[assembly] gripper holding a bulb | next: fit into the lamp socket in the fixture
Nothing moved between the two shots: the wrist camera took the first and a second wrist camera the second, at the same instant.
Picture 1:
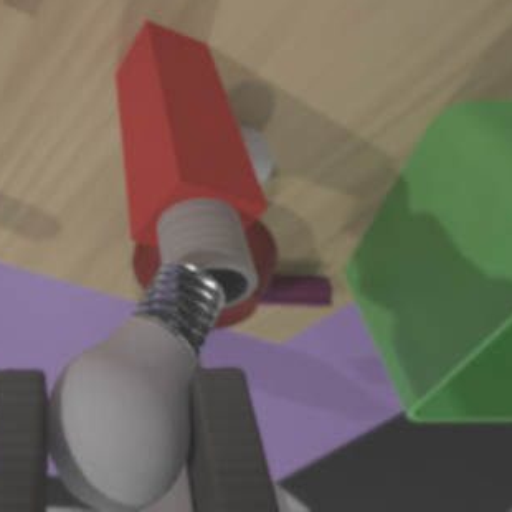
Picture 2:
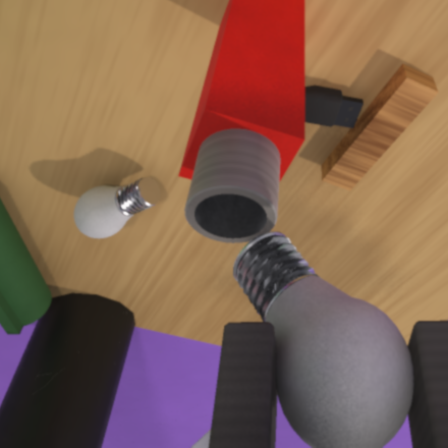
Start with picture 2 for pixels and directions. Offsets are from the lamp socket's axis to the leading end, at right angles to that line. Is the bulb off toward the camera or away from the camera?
away from the camera
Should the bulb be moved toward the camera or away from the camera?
toward the camera
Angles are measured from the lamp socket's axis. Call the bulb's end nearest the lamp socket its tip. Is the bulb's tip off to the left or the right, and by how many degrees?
The left, 33°
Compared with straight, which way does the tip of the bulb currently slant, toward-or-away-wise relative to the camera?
Away from the camera
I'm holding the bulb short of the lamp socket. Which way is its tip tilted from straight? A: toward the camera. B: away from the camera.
B
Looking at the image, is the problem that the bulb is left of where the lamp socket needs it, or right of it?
It's right of it.
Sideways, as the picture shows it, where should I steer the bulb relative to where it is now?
Further left
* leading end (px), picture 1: [193, 282]
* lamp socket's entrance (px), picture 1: [212, 288]
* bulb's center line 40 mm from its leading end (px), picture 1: [80, 488]
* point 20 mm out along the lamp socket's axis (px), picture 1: [234, 386]
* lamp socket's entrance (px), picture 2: [230, 217]
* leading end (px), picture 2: [260, 255]
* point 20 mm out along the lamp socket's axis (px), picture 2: [217, 310]
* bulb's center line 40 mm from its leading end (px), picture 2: [386, 430]
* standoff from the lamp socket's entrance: 3.8 mm
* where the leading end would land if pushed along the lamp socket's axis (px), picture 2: [261, 240]
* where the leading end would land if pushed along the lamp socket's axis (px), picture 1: [189, 266]
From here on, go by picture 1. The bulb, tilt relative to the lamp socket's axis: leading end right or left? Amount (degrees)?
right, 34 degrees
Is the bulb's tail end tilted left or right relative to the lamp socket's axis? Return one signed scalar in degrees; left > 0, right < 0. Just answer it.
34
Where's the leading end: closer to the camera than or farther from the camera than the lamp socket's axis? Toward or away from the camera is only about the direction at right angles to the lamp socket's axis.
closer
